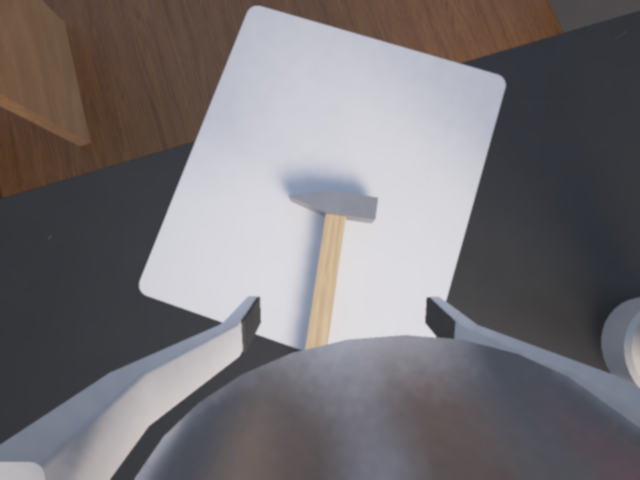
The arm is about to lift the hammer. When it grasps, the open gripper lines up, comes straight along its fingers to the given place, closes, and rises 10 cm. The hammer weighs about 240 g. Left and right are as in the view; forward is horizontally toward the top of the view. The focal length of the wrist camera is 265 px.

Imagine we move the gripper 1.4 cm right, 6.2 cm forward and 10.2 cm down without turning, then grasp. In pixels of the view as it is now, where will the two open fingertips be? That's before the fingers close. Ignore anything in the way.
(304, 222) and (395, 222)

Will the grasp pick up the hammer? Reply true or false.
true
